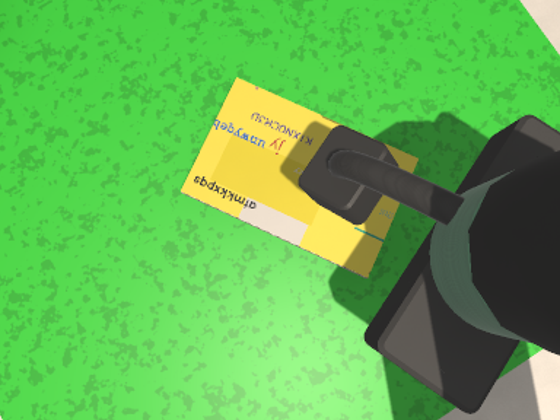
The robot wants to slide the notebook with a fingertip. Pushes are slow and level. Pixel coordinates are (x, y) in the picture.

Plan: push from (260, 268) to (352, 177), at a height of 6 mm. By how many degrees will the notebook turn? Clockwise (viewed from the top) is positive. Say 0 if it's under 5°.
-37
